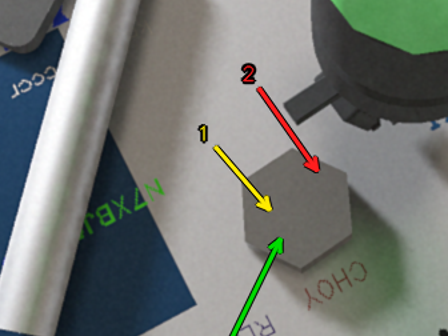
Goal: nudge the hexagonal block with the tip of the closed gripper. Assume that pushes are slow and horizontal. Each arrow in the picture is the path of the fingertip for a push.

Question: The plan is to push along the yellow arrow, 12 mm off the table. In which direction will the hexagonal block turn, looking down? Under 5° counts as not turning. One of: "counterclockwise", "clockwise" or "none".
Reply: counterclockwise
